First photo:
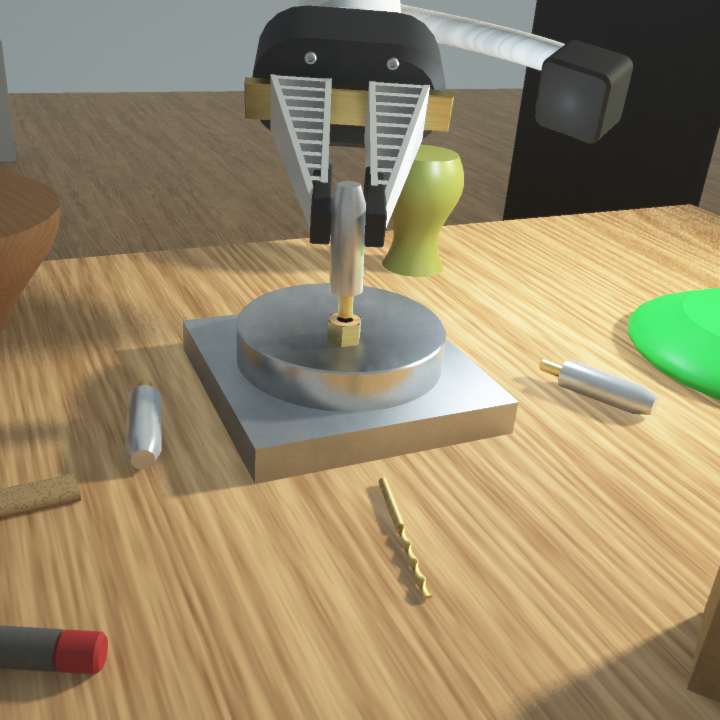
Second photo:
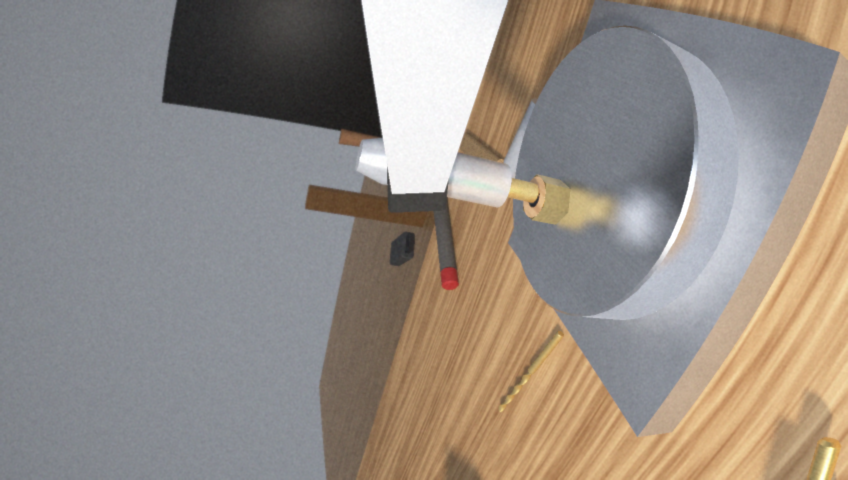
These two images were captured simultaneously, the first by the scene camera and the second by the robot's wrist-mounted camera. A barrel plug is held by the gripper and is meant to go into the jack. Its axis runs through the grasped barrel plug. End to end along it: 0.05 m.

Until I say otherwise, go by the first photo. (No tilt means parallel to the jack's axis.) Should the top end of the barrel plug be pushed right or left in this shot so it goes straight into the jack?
Right.

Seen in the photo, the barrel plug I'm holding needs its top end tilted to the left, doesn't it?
No

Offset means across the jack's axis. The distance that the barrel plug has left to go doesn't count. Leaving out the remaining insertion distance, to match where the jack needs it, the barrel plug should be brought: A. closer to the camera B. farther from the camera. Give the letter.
A

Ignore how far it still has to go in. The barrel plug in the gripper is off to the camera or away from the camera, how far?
Away from the camera, 1.5 mm.
